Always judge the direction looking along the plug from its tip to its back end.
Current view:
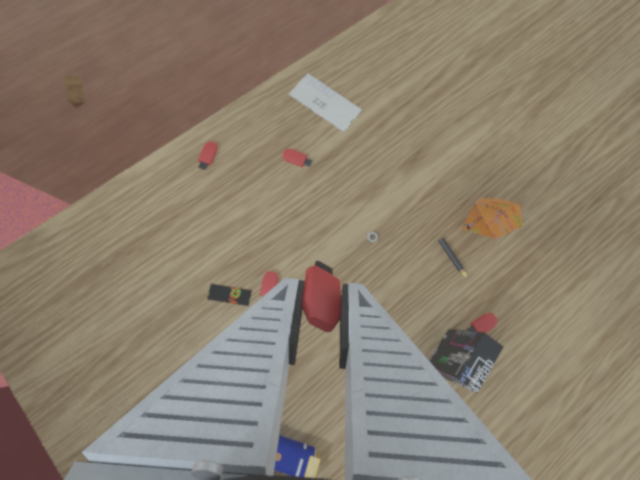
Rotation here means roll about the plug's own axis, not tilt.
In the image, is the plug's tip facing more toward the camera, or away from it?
away
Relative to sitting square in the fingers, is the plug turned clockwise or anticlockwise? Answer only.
anticlockwise
